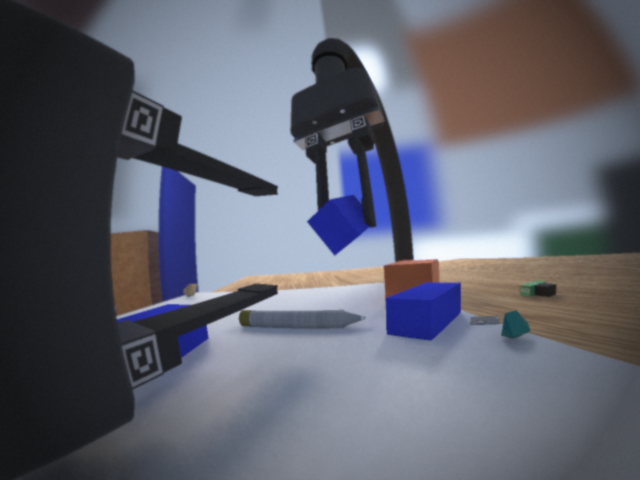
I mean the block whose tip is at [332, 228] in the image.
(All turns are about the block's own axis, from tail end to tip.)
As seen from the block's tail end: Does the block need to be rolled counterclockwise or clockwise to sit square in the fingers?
Counterclockwise
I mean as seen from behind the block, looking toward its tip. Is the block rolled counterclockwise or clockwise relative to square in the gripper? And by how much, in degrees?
Clockwise, 26 degrees
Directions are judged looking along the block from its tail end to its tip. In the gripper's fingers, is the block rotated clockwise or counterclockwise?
Clockwise
